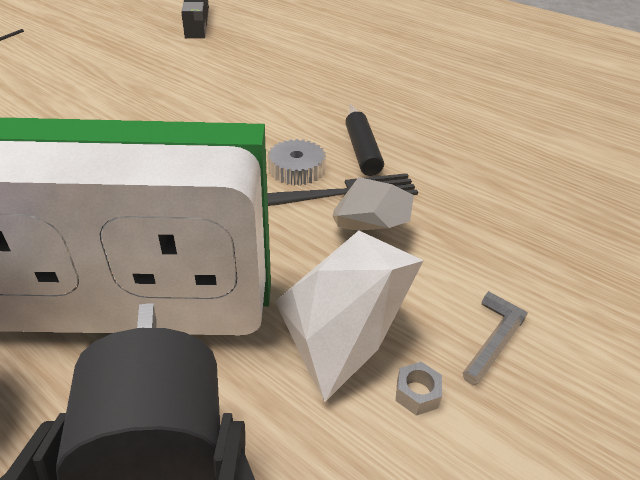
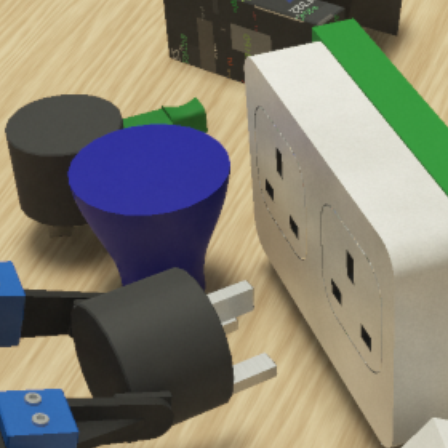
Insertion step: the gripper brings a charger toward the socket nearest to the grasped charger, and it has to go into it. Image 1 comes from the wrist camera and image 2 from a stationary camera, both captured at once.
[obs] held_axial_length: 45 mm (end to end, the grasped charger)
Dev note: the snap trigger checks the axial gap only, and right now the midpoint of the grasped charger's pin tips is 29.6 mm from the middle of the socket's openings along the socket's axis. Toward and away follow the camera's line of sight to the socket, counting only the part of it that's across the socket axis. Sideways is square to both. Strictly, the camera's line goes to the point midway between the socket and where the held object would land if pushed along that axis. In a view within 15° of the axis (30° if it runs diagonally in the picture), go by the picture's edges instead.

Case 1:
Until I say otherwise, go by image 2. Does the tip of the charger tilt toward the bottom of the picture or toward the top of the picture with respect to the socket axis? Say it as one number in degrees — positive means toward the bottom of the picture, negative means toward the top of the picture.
-6
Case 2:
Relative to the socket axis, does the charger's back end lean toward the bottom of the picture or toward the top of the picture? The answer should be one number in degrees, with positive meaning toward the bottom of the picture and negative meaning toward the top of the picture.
6
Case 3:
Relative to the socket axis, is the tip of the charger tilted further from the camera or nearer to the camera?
further
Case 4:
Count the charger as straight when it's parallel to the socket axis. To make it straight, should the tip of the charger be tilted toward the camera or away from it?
The tip should be tilted 9° toward the camera.
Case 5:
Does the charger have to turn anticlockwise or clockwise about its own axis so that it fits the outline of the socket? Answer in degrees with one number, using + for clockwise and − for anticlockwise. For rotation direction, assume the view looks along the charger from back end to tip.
-3
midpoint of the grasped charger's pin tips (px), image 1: (151, 328)
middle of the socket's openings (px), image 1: (171, 260)
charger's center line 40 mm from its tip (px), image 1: (143, 451)
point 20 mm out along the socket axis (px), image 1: (158, 304)
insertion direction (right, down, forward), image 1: [0.00, -0.65, 0.76]
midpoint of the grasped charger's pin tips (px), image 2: (251, 315)
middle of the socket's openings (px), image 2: (350, 288)
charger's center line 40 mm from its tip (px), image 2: (120, 367)
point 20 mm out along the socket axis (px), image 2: (284, 306)
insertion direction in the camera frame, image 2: [0.93, -0.26, 0.26]
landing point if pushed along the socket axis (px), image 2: (350, 288)
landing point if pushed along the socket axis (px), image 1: (171, 260)
